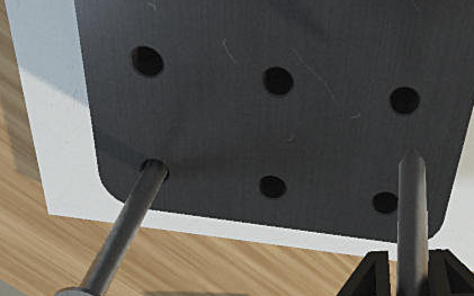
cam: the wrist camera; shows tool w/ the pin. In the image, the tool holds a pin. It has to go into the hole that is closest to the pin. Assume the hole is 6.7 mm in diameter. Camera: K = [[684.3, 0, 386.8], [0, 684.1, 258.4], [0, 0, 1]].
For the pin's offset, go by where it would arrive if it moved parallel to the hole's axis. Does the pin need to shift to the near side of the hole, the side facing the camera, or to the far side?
near
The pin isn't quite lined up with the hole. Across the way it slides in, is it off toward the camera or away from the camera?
away
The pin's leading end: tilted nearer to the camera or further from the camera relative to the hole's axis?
Further
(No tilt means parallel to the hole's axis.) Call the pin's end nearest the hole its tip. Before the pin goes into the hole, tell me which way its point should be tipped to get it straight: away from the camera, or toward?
Toward
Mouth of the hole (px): (404, 101)
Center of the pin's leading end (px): (412, 148)
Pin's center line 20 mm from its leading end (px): (412, 198)
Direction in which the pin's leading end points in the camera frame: [0.03, -0.59, 0.81]
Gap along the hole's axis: 17.4 mm
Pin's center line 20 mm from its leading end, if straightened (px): (412, 204)
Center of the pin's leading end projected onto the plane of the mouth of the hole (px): (412, 108)
